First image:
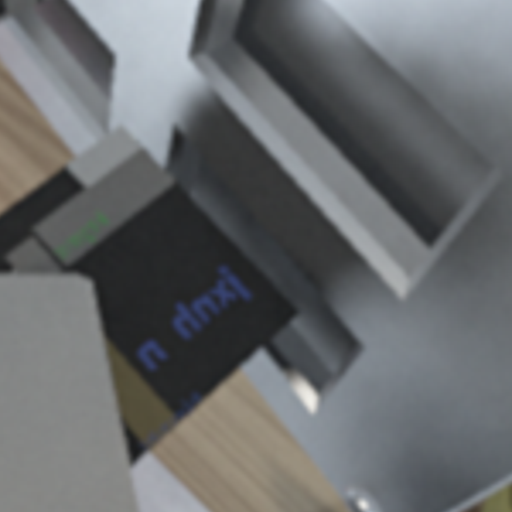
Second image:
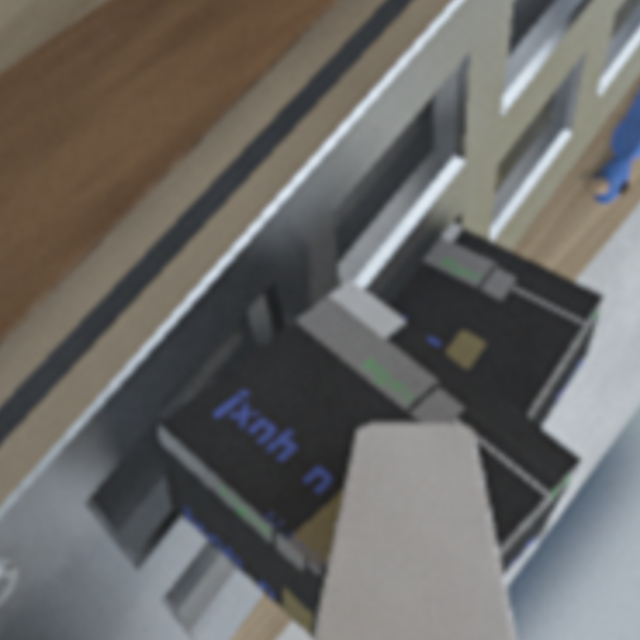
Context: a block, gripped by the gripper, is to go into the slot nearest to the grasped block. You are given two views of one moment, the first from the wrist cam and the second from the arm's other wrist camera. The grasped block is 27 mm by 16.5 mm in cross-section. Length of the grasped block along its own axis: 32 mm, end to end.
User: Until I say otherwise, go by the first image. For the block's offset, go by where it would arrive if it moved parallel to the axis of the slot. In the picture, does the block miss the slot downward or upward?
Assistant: It misses upward in the picture.
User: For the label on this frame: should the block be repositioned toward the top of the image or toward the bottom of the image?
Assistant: Bottom
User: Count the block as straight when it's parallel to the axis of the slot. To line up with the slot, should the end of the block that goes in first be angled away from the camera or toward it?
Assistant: toward
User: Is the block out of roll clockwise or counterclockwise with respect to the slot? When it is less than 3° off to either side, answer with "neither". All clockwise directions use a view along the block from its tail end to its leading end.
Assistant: Clockwise
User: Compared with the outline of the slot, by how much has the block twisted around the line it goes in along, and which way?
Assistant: Clockwise, 9.4°.
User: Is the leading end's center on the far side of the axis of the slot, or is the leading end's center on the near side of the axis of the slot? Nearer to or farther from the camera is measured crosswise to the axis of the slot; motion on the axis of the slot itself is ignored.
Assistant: Far side
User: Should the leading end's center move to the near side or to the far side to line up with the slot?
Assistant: Near side
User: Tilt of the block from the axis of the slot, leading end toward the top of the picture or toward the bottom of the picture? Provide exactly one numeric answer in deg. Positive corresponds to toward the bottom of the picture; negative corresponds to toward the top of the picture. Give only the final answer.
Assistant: -8.1
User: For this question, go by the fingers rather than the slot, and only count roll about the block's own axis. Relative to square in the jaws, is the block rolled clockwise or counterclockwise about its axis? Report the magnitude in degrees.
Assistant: Clockwise, 9.8°
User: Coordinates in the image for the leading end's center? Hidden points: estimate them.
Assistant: [187, 244]
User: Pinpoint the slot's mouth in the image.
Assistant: [245, 271]
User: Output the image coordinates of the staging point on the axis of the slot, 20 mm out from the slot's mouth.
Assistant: [91, 364]
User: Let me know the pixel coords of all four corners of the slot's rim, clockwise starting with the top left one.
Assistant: [178, 135], [354, 342], [309, 401], [161, 215]
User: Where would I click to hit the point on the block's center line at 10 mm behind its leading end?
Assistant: [123, 297]
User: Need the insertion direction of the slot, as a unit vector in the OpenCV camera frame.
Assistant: [0.85, -0.47, 0.24]
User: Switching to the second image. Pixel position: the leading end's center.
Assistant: [258, 390]
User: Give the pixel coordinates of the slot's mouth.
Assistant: [204, 429]
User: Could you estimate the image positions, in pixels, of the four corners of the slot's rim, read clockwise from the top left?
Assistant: [270, 292], [289, 374], [141, 560], [95, 498]
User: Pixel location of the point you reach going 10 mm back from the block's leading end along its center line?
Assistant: [324, 446]
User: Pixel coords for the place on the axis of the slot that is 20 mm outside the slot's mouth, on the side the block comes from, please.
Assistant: [357, 520]
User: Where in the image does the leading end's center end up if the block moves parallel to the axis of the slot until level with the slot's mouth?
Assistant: [238, 379]
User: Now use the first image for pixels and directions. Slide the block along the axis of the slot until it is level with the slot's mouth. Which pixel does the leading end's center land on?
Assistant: [207, 232]
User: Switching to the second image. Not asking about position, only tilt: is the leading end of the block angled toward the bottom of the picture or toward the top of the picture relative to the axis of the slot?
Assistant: Up
